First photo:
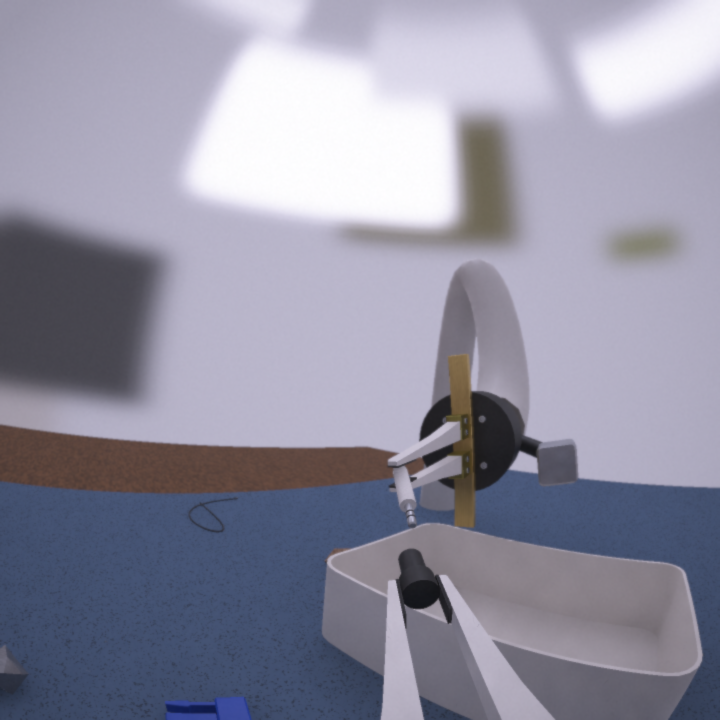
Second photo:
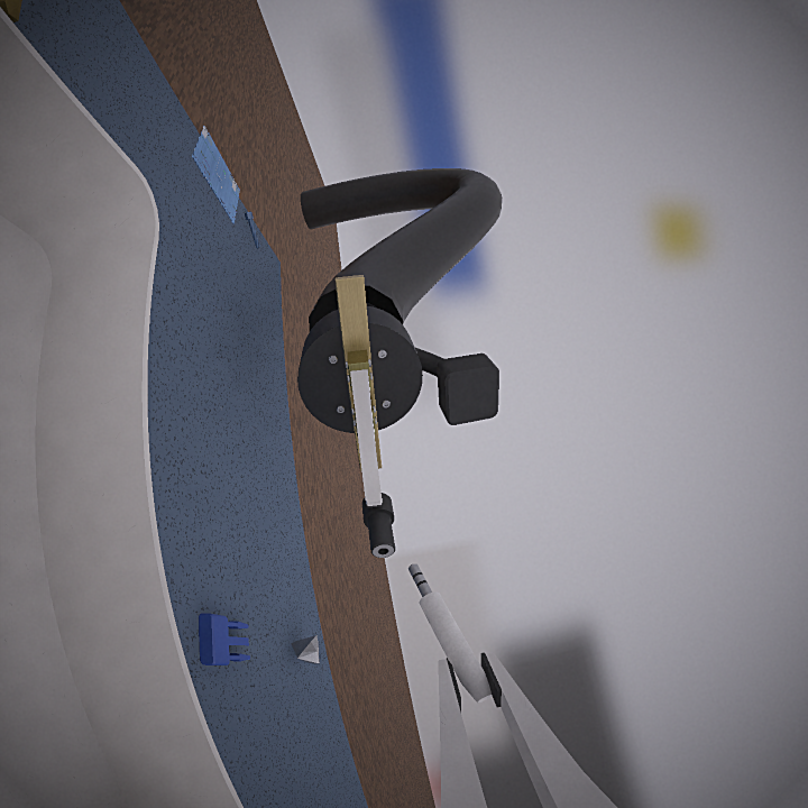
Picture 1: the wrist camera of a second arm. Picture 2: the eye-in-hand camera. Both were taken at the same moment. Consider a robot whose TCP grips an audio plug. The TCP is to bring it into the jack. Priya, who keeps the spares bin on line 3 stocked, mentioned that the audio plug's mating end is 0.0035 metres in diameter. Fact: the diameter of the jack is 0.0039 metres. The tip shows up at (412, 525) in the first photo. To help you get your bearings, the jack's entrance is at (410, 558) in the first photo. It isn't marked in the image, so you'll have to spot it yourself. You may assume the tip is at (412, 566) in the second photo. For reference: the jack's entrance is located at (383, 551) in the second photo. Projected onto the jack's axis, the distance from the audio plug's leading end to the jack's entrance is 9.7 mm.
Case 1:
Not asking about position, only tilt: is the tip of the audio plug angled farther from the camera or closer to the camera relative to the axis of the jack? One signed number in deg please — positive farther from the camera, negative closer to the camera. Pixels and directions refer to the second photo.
0
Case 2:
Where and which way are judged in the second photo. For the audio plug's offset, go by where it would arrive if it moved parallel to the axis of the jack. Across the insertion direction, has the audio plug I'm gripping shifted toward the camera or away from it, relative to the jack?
It has shifted toward the camera.
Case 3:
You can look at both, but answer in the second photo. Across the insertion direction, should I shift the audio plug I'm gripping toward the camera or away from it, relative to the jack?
I should shift it away from the camera.
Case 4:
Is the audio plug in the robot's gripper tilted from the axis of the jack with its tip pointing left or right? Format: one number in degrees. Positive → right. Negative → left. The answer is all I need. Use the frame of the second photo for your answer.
-13
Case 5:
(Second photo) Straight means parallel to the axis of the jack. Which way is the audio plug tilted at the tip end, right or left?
Left
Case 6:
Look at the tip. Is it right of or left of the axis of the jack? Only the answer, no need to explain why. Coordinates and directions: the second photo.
right
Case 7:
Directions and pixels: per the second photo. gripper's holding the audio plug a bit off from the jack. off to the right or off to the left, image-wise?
to the right
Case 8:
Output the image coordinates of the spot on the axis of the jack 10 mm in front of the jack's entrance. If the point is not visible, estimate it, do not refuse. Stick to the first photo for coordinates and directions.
(406, 545)
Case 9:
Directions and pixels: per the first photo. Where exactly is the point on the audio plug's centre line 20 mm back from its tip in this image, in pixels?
(406, 497)
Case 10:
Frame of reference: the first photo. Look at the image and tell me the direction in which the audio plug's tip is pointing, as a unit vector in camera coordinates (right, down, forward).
[0.01, 0.19, -0.98]
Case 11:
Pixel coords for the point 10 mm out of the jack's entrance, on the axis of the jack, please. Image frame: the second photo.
(386, 574)
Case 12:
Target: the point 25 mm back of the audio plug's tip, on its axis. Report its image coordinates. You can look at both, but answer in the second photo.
(444, 627)
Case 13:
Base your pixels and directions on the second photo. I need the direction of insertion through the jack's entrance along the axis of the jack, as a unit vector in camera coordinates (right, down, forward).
[-0.14, -0.52, 0.84]
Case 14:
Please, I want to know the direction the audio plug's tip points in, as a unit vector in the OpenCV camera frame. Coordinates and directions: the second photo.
[-0.36, -0.47, 0.81]
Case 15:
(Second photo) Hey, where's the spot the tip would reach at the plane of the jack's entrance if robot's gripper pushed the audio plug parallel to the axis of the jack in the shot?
(408, 543)
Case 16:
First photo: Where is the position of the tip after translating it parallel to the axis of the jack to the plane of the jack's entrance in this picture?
(417, 536)
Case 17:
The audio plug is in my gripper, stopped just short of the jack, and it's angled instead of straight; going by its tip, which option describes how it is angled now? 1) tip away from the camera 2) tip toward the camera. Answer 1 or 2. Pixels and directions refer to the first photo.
1
